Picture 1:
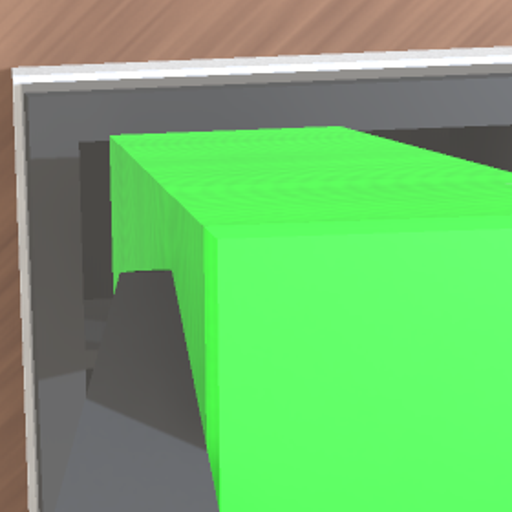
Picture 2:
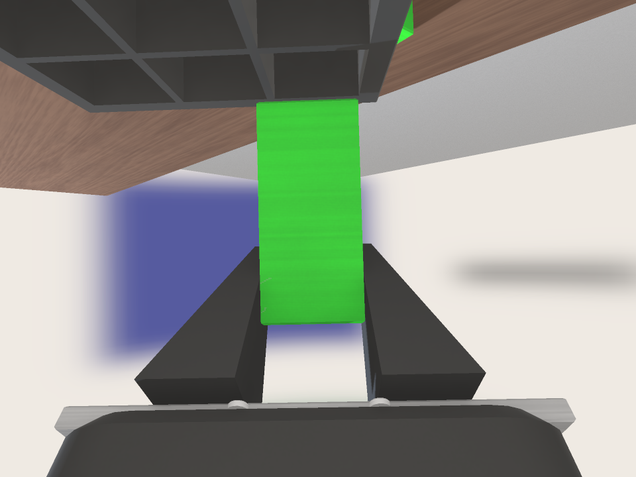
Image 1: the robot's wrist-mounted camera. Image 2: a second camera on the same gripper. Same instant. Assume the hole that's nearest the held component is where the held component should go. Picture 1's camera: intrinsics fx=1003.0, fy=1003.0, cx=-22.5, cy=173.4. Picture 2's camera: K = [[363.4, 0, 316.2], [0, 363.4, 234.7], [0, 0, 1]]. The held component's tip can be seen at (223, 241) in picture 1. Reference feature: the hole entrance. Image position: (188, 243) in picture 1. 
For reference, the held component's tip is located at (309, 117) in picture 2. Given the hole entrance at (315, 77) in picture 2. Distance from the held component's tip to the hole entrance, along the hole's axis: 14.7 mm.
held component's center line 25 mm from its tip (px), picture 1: (263, 278)
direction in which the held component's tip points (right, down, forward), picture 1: [0.03, -0.14, 0.99]
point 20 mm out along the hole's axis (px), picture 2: (316, 127)
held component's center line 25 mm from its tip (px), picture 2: (310, 179)
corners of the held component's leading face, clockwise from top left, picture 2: (259, 102), (355, 98), (349, 129), (273, 132)
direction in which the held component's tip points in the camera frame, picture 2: [-0.03, -1.00, 0.04]
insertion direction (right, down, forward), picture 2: [-0.03, -1.00, 0.04]
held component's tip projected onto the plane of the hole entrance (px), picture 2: (308, 81)
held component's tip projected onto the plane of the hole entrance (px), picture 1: (205, 224)
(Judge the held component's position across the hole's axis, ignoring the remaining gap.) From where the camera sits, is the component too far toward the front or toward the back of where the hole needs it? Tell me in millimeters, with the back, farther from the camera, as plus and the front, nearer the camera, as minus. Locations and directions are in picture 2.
+3 mm
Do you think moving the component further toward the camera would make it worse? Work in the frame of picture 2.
No
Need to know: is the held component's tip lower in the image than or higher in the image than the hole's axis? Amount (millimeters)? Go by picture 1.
3 mm higher
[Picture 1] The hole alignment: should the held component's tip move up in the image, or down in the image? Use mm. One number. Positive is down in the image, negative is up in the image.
3
